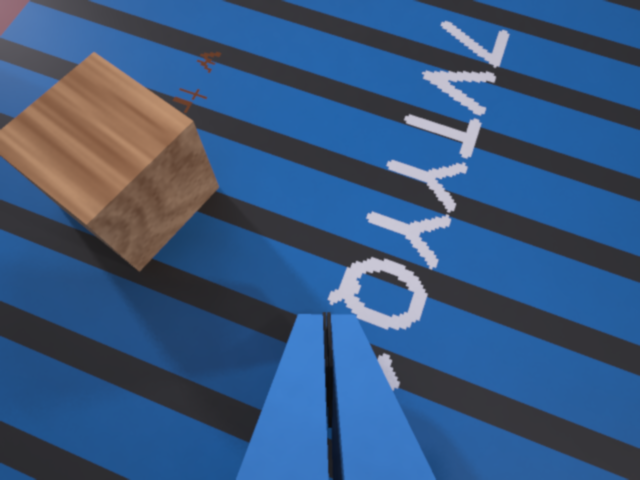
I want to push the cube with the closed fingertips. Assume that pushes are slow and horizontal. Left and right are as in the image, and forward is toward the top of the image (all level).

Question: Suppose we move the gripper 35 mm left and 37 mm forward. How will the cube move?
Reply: It slides, and turns counterclockwise by about 25° (seen from above).

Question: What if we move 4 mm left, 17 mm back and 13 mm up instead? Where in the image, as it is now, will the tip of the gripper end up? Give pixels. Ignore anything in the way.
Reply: (303, 431)

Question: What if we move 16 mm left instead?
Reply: (249, 338)

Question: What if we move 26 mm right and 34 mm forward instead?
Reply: (439, 188)
